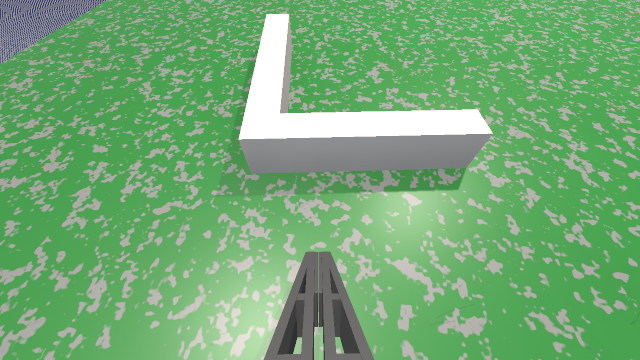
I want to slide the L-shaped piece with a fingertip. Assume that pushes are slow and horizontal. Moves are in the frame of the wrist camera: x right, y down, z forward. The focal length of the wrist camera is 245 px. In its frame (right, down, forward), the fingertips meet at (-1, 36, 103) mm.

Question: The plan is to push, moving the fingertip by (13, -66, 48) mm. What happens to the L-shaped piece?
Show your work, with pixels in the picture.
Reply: The push goes from (318, 266) to (340, 131).
In the picture, it goes mostly up.
The center of mass is at (311, 101). Projected to the push's height, it's at (311, 106).
The push's line passes right of the center of mass.
Pushing up, right of the center of mass, turns it counterclockwise.
Answer: It slides, and turns counterclockwise by about 5° (seen from above).
